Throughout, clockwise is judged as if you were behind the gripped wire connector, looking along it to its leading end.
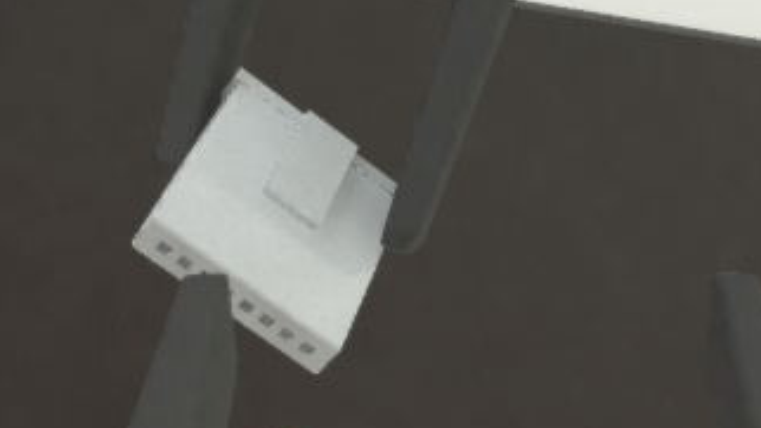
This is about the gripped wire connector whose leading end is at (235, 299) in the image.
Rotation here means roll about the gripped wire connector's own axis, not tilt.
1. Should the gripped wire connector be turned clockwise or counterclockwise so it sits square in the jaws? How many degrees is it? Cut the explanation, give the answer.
25° clockwise
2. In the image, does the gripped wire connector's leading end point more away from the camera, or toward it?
toward
